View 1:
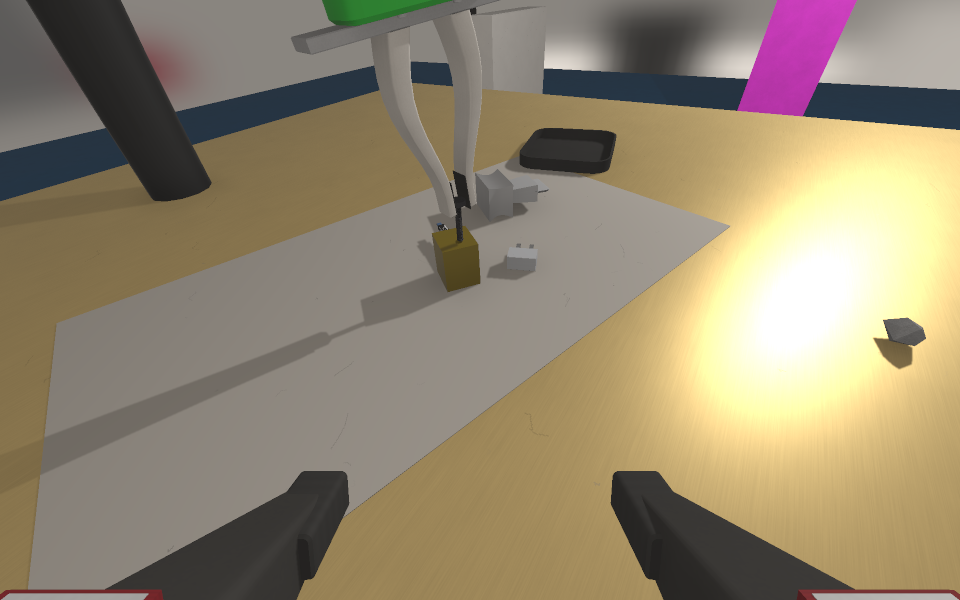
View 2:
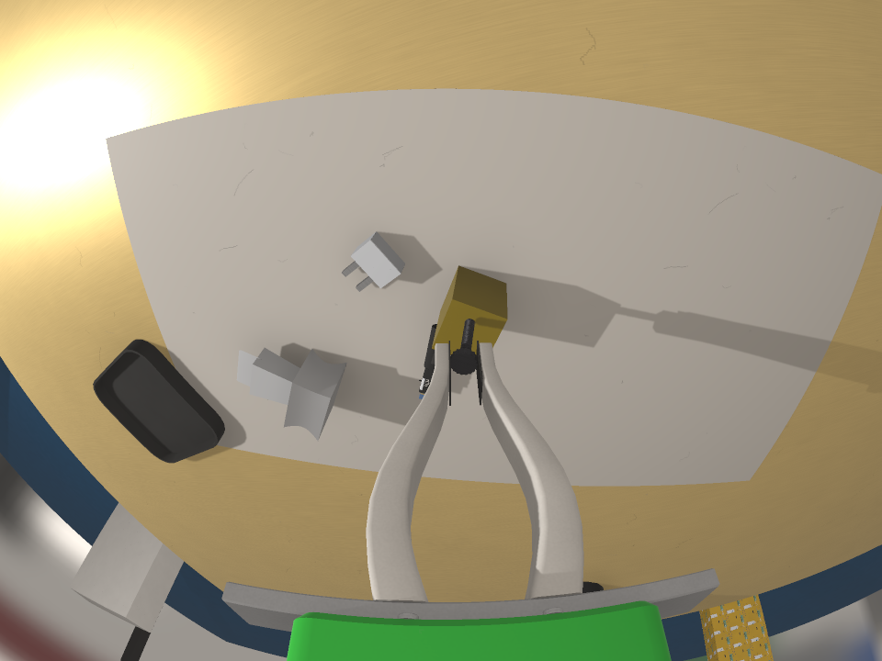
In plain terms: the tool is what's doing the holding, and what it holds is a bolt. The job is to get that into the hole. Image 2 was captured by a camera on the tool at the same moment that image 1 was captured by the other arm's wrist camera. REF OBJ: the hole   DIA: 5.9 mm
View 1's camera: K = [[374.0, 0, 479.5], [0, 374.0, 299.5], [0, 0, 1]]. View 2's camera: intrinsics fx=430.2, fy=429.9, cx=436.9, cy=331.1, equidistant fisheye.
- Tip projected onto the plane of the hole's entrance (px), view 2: (470, 319)
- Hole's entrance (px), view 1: (458, 241)
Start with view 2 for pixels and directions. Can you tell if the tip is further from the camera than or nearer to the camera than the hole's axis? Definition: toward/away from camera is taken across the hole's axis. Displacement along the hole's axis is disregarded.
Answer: Nearer
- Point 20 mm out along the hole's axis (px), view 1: (456, 218)
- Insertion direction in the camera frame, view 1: [0.05, 0.76, 0.64]
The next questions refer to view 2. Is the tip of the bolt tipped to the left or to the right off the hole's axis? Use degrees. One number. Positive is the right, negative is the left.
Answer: 1.2
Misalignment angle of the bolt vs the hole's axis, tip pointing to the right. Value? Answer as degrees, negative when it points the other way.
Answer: 1.2
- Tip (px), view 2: (469, 322)
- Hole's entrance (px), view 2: (470, 323)
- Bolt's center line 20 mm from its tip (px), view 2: (466, 346)
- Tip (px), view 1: (460, 239)
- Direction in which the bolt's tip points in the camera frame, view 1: [0.03, 0.77, 0.63]
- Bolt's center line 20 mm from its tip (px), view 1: (458, 216)
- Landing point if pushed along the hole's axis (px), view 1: (460, 242)
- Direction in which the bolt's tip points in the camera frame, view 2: [0.14, -0.55, 0.82]
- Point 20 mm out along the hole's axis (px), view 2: (467, 347)
